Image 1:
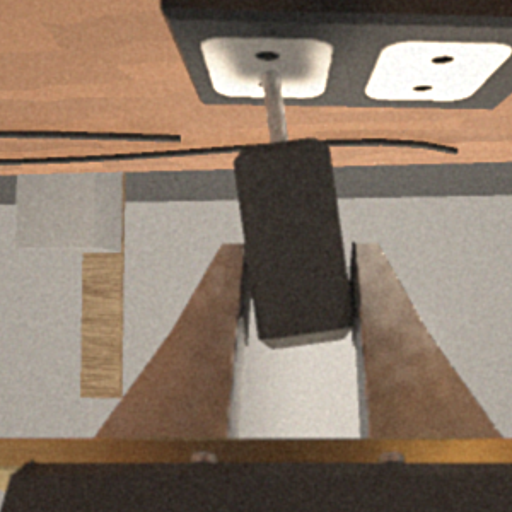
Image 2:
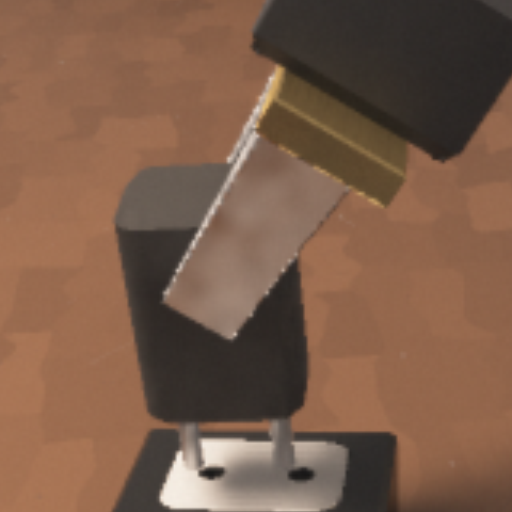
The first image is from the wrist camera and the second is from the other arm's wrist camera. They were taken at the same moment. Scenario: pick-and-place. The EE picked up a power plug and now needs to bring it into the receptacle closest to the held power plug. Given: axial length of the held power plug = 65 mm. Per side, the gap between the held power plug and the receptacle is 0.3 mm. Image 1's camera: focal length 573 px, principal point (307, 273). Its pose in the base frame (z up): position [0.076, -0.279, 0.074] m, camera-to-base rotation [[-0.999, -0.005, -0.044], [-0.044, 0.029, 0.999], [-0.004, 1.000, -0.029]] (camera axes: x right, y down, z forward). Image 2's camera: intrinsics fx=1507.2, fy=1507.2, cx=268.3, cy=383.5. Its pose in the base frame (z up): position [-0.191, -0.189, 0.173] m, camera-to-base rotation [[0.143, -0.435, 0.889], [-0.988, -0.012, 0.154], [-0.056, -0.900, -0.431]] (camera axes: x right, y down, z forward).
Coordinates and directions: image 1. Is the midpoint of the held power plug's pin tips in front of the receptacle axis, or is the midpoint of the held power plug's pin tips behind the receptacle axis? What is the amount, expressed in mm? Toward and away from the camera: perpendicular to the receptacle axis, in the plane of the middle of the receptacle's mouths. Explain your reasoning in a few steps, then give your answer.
Image 1: tip at (272, 86), receptacle at (268, 71)
Image 2: tip at (239, 464), receptacle at (256, 473)
Let g be the gap along the axis, d the offset away from image 1's camera, and s the offset to the right in image 1
s ≈ 1.0 mm
In image 1 it looks 3.5 mm out along the axis: 0.93 g + 0.36 d = 3.5
In image 2 it looks -3.4 mm across the axis (right is positive): -0.98 d - 0.21 s = -3.4
Solving: g = 2.5 mm, d = 3.3 mm
So: 3.3 mm behind

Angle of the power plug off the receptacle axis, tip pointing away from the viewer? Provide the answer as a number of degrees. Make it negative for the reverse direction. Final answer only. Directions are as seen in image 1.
-1

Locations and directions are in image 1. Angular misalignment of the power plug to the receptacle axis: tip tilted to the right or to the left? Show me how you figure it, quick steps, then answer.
Tip at (272, 86)
50 mm back along its center line: (299, 281)
If it were straight, that would be at (271, 283)
The difference has a component of 28.7 px to the right
At about 3.97 px/mm, that's 28.7 / 3.97 = 7.2 mm
Its tail end leans asin(7.2 / 50) = 8° that way, so its tip points to the left
So: left
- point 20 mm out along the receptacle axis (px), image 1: (267, 151)
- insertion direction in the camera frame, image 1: [0.00, -1.00, 0.03]
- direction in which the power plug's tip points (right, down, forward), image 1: [-0.14, -0.99, 0.00]
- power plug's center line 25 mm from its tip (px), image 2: (225, 364)
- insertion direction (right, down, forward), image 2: [0.06, 0.90, 0.43]
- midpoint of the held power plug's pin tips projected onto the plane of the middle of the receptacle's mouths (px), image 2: (240, 475)
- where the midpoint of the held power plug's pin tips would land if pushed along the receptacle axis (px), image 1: (272, 76)
